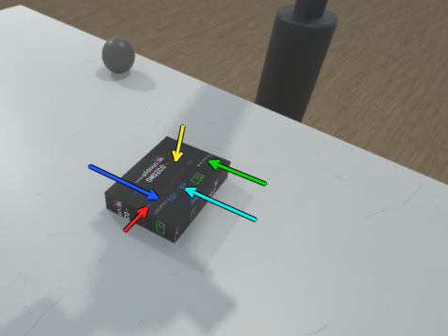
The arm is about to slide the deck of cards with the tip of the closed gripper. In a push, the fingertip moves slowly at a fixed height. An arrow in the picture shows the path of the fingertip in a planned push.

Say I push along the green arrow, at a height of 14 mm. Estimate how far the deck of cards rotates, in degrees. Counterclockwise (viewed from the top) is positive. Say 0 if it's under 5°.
18
